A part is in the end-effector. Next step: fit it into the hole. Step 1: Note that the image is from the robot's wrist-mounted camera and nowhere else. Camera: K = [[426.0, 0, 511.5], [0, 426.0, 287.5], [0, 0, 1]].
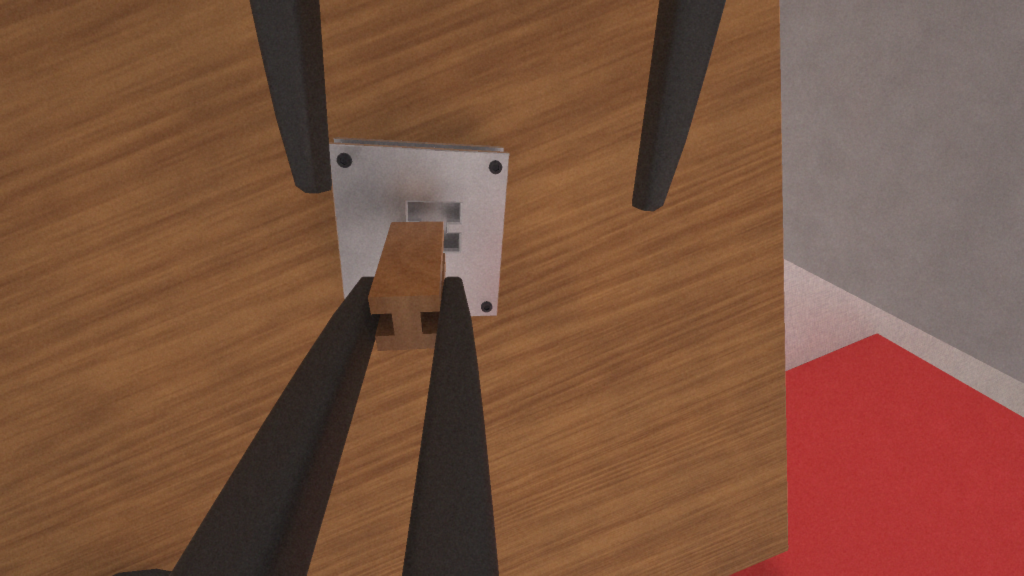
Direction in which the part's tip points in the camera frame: [-0.11, -0.54, 0.84]
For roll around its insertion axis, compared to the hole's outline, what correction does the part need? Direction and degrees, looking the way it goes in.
Clockwise 4°
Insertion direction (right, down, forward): [-0.20, -0.45, 0.87]
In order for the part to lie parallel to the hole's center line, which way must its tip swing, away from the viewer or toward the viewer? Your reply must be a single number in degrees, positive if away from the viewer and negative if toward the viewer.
5
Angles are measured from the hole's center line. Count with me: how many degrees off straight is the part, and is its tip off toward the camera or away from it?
5 degrees, toward the camera.
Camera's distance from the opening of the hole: 18.3 cm
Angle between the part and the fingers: 6°
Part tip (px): (419, 244)
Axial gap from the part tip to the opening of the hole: 18.1 mm
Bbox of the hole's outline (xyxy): [407, 202, 460, 252]
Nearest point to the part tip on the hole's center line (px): (436, 243)
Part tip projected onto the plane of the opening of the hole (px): (419, 229)
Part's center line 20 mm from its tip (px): (415, 271)
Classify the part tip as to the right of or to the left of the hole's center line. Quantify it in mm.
6.2 mm left
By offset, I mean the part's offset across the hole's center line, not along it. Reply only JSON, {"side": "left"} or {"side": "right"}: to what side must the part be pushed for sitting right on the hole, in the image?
{"side": "right"}
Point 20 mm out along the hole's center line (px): (436, 245)
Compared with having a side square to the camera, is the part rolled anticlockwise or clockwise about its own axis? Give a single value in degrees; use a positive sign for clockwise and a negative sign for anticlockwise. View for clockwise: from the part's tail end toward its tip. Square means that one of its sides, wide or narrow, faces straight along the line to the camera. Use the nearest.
-13
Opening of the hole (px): (434, 228)
